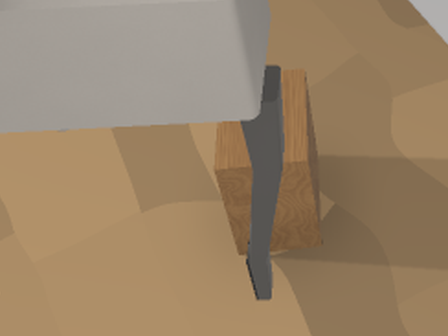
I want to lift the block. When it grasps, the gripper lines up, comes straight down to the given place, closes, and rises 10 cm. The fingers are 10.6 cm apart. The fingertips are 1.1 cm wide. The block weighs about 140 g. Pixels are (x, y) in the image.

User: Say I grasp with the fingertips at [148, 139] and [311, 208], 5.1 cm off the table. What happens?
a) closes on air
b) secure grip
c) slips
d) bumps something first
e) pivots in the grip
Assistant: c
